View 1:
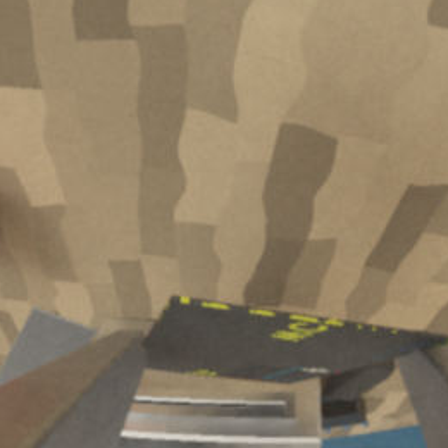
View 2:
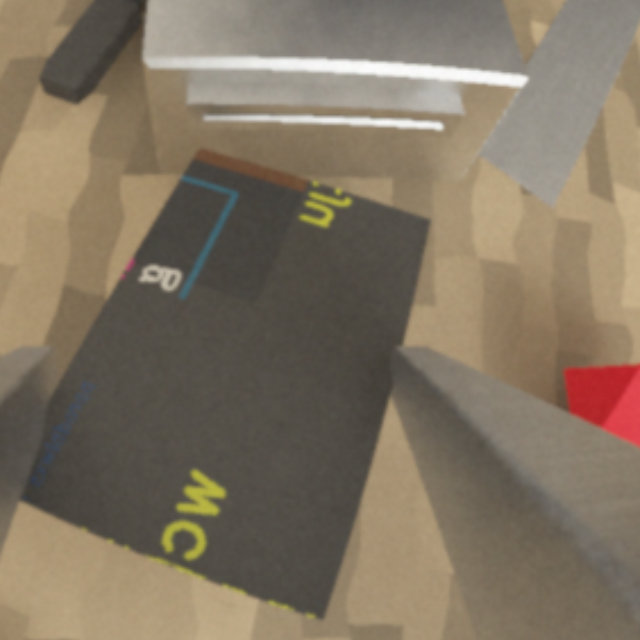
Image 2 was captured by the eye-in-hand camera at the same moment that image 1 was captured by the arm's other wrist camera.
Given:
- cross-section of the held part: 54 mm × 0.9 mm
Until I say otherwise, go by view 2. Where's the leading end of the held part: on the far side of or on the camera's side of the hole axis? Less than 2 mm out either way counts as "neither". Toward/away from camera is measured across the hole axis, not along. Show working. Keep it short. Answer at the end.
View 2: tip at (313, 182), hole at (327, 118)
View 1: tip at (211, 375), hole at (205, 403)
Let g be the gap along the axis, d the offset away from view 2's camera, and s the offset to the right in view 2
s ≈ -4.2 mm
In view 2 it looks 13.7 mm out along the axis: 0.82 g + 0.57 d + 0.01 s = 13.7
In view 1 it looks 7.9 mm out along the axis: 0.37 g + 0.91 d + 0.18 s = 7.9
Solving: g = 14.1 mm, d = 3.8 mm
=> far side
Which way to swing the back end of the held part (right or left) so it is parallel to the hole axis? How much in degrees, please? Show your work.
Tip at (313, 182)
50 mm back along its center line: (236, 369)
If it were straight, that would be at (326, 410)
The difference has a component of 81.2 px left
At about 5.44 px/mm, that's 81.2 / 5.44 = 14.9 mm
Its back end leans asin(14.9 / 50) = 17° that way, so its tip points right
=> right, 17°
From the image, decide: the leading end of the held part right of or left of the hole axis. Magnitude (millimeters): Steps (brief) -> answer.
Tip at (313, 182), hole at (327, 118)
Gap along the axis ≈ 14.0 mm
Pushed straight in, it lands at (309, 129)
Its miss has a component of 18.5 px left
Scale that way ≈ 4.39 px/mm
Offset = 18.5 / 4.39 = 4.2 mm
=> left, 4.2 mm
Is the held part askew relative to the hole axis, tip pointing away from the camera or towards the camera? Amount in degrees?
away, 21°
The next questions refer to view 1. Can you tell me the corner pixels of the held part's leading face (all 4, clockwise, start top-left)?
(133, 364), (284, 381), (284, 384), (132, 367)
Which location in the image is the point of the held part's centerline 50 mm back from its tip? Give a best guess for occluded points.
(262, 353)
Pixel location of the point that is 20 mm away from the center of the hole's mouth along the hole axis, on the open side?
(197, 380)
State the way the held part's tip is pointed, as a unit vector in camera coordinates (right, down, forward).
[-0.35, 0.27, 0.90]
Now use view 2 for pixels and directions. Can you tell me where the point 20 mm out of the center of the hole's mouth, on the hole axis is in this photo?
(334, 197)
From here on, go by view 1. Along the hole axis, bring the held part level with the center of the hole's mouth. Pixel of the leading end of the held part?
(215, 391)
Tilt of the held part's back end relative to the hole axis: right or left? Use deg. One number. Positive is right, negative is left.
14
